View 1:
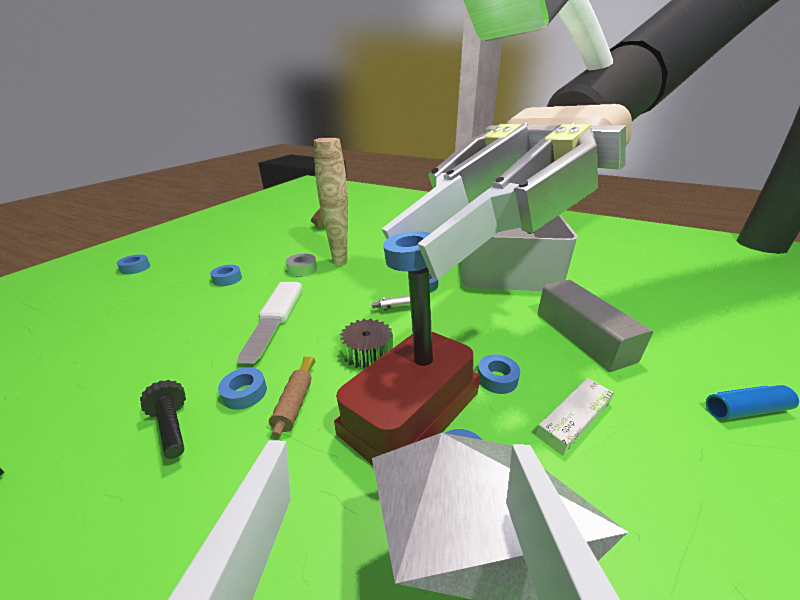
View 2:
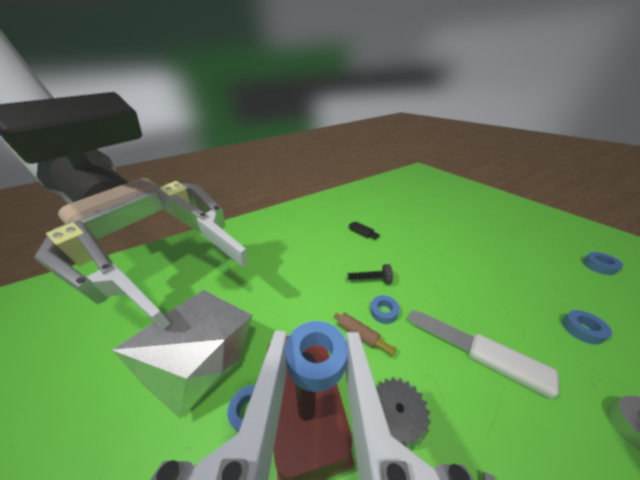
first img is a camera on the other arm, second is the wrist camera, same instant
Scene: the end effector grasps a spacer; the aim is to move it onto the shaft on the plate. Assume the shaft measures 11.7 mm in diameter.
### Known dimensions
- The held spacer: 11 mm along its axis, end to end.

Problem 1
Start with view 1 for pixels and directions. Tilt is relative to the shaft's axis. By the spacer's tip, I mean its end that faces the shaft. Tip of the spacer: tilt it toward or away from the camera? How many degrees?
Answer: Toward, 1.8°
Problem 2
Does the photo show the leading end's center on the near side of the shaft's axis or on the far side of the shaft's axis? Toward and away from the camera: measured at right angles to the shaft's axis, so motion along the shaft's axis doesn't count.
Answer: Far side
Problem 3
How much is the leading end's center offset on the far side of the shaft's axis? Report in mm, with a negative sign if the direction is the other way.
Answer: +5
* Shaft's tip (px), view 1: (418,269)
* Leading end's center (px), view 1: (411,259)
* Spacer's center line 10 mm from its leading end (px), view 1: (409,242)
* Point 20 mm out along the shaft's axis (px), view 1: (416,234)
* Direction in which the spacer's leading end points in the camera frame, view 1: [0.12, 0.85, 0.51]
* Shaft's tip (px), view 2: (304,363)
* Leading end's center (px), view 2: (316,359)
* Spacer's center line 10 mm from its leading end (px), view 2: (316,348)
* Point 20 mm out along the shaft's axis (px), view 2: (303,341)
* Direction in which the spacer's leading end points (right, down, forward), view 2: [-0.02, 0.84, 0.54]
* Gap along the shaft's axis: 4 mm
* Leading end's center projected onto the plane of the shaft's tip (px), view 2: (316,364)
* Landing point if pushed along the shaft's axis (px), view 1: (412,266)
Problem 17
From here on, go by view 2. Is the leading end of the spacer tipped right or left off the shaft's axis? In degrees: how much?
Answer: Left, 0.1 degrees
